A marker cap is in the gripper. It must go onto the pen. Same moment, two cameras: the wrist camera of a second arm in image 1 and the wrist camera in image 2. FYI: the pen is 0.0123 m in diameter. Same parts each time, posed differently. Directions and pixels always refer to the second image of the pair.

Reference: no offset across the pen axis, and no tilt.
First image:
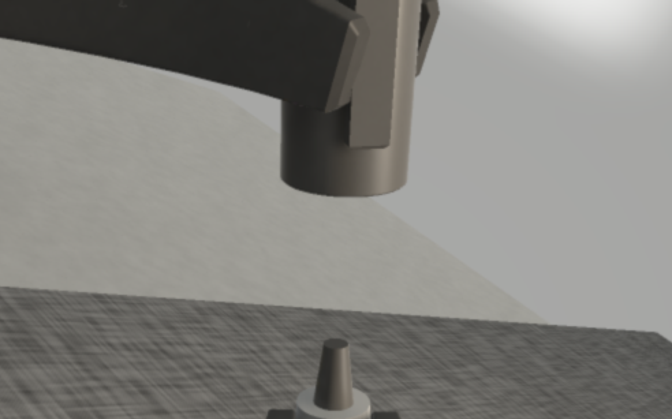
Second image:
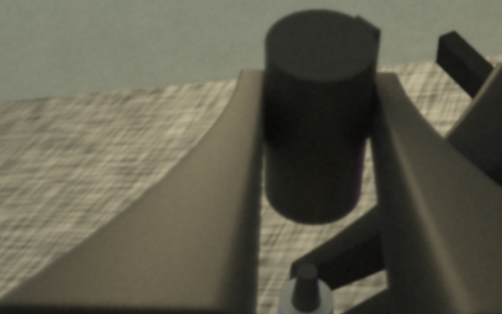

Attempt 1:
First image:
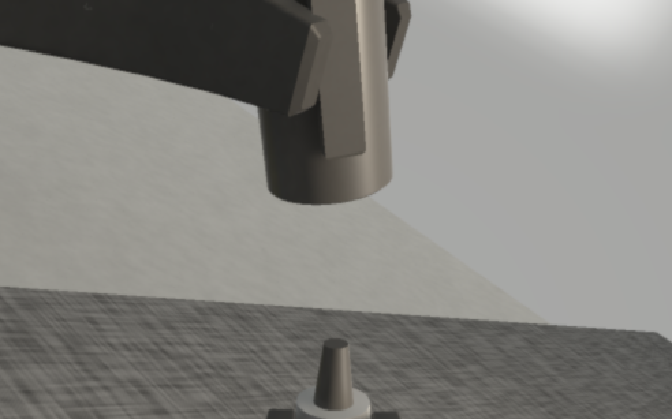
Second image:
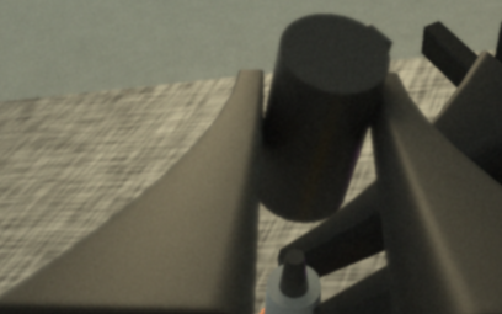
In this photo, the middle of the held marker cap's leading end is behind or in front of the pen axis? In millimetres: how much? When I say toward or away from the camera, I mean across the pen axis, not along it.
2.0 mm in front
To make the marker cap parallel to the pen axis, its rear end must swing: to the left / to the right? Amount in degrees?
8° left
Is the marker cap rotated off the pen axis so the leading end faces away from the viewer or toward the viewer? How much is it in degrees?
4° away
